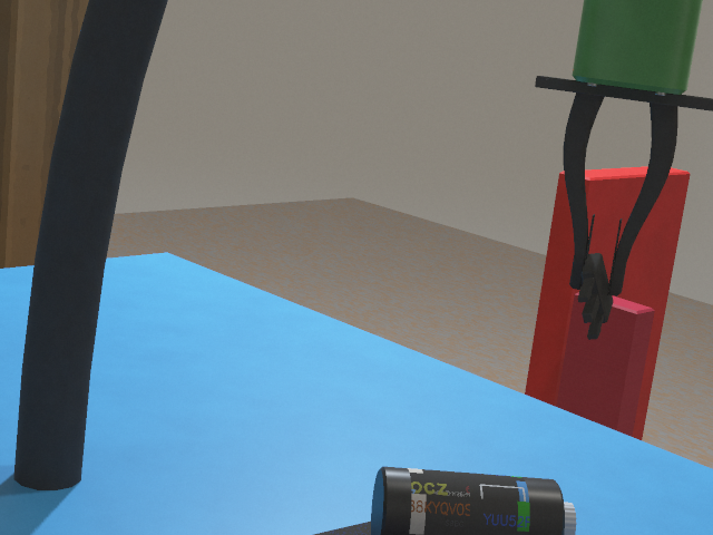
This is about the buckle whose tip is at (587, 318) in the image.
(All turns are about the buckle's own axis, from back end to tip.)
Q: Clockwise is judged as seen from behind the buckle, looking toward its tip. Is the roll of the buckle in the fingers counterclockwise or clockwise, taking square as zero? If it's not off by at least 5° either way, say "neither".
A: Clockwise
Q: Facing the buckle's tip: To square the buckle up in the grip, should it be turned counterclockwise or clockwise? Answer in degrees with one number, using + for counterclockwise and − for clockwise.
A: -19
